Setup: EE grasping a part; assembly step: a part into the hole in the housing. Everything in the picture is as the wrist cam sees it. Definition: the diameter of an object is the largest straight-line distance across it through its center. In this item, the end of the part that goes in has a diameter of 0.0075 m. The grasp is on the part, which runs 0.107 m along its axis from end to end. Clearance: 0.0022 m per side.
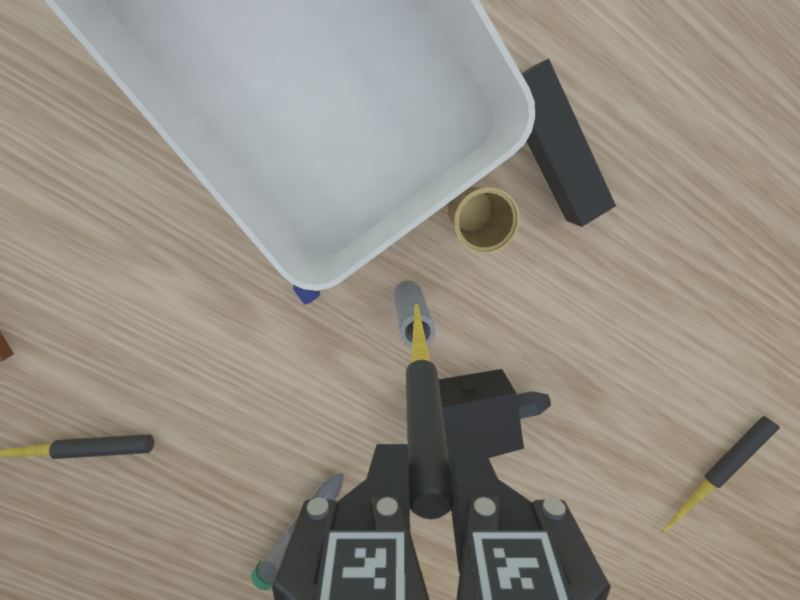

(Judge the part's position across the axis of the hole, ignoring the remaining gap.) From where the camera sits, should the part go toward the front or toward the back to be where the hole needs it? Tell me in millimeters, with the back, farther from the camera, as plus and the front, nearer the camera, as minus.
+13.5 mm
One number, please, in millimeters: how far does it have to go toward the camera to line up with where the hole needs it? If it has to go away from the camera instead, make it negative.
-13.5 mm
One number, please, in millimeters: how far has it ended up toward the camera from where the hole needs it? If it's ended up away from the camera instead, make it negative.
+13.5 mm
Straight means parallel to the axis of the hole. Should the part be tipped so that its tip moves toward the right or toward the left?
Its tip should move toward the left.
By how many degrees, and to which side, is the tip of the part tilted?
6° to the right
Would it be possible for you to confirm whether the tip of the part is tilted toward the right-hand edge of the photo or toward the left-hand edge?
It is tilted toward the right-hand edge.
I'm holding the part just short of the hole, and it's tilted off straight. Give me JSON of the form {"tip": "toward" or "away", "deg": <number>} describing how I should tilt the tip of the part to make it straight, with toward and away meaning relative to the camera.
{"tip": "away", "deg": 7}
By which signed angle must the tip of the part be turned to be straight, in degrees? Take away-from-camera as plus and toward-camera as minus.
+7°
